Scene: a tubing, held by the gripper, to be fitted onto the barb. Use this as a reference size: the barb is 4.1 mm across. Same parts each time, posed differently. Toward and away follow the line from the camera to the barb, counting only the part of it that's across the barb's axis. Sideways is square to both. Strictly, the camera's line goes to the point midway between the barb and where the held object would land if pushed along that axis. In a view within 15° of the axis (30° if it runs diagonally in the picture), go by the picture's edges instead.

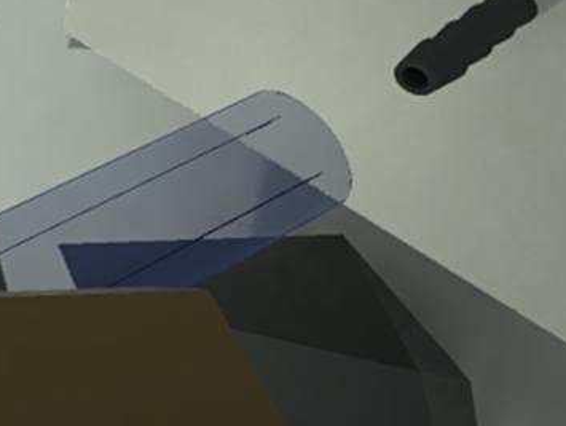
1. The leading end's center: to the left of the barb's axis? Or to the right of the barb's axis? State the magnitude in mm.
0 mm

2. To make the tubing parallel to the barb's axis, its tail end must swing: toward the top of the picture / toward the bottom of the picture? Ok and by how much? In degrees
Up, 8°

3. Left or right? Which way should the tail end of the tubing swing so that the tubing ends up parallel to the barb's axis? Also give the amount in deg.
Right, 11°

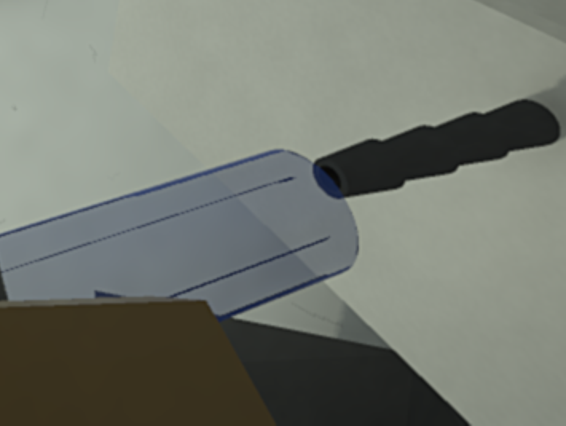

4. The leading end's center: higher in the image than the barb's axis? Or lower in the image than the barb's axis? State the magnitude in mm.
Lower, 2 mm

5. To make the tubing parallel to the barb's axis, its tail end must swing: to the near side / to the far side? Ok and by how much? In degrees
Far side, 1°

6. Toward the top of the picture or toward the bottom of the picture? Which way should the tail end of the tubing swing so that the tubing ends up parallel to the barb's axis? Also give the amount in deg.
Up, 2°

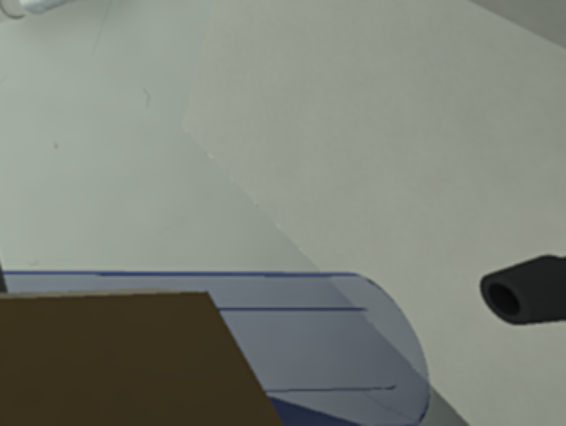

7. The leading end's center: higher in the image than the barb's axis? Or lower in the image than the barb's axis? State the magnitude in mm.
Lower, 1 mm

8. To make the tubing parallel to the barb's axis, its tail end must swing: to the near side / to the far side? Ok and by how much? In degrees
Near side, 1°

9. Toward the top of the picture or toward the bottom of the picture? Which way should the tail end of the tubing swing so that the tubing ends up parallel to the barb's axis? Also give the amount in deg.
Down, 8°

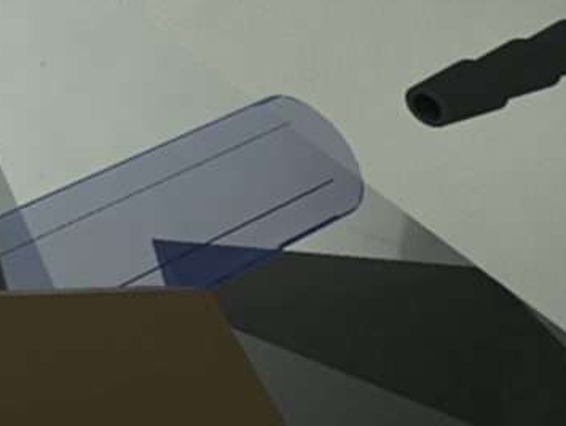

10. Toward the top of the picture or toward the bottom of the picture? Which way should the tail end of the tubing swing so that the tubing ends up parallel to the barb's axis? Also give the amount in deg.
Up, 2°

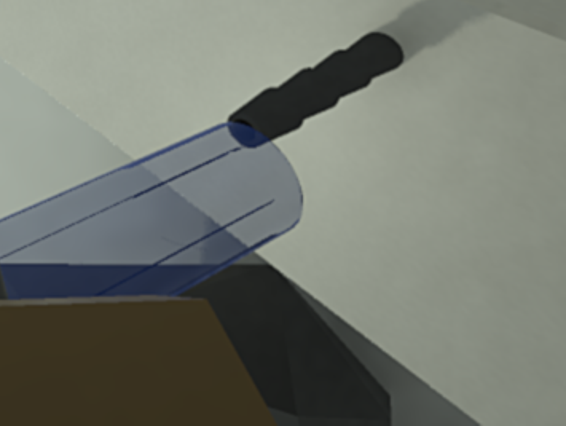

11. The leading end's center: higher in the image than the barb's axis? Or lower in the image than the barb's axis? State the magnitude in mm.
Lower, 3 mm

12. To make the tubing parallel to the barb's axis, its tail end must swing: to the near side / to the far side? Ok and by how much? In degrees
0°

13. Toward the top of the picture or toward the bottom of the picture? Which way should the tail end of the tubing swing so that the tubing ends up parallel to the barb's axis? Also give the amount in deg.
Down, 3°

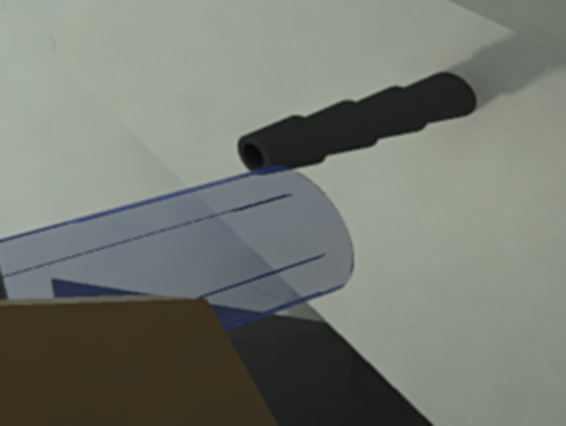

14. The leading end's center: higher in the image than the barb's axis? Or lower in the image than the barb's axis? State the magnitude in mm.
Lower, 6 mm

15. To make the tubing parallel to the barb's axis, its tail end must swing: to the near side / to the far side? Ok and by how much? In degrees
Far side, 2°

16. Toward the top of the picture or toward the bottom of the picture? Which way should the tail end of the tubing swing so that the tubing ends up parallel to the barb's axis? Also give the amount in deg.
Down, 2°

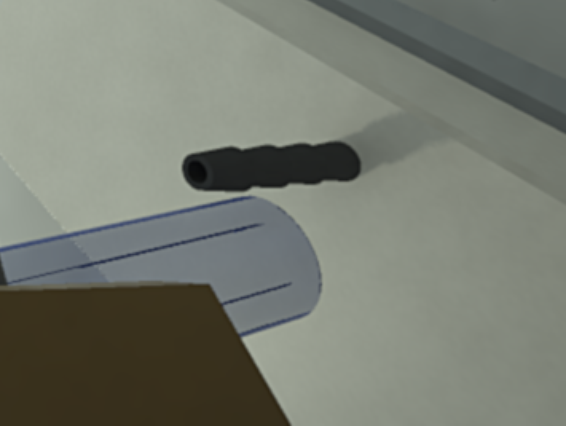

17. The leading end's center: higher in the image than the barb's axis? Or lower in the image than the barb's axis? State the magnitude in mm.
Lower, 7 mm

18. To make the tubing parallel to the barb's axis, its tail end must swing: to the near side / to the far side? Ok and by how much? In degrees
Near side, 7°

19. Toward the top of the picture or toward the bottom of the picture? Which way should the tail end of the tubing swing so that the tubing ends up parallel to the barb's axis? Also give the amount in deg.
Up, 3°

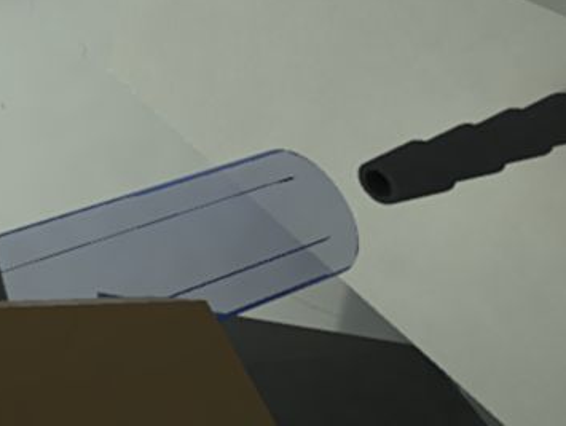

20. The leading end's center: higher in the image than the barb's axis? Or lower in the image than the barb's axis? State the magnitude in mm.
0 mm

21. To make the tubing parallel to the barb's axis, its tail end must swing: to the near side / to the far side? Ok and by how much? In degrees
0°

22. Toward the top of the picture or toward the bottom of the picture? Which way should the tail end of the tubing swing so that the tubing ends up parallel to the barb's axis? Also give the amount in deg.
0°
